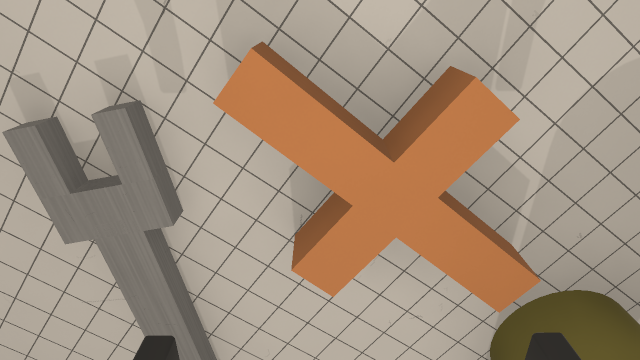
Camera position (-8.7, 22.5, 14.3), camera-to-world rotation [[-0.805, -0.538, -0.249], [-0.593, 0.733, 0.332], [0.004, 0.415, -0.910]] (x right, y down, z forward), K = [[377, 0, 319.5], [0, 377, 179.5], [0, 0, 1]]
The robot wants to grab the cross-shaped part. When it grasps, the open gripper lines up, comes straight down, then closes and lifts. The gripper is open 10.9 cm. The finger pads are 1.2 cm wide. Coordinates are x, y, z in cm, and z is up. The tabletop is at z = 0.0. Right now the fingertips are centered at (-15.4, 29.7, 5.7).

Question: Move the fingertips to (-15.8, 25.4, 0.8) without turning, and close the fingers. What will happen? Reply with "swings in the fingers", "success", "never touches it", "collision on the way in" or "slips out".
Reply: success

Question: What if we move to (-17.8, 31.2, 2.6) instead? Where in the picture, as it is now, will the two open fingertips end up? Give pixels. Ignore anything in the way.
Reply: (240, 335) and (501, 333)
